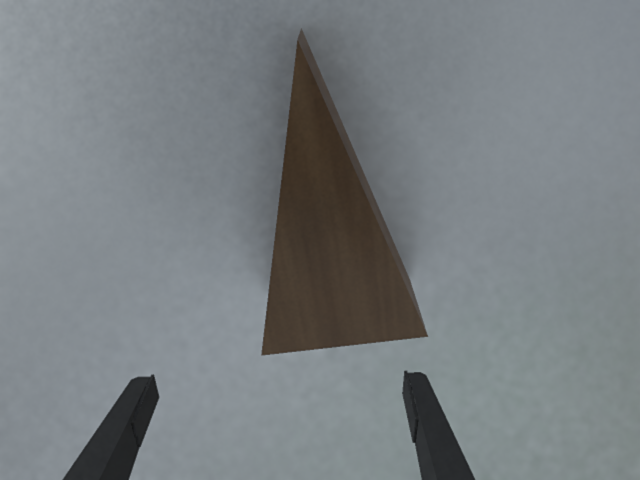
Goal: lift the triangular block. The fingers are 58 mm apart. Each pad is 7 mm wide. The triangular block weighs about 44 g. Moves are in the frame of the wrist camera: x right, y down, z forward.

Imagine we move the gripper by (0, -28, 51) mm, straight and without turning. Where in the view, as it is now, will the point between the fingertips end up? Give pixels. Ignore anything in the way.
(291, 258)

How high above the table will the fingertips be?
5 mm

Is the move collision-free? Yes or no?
No
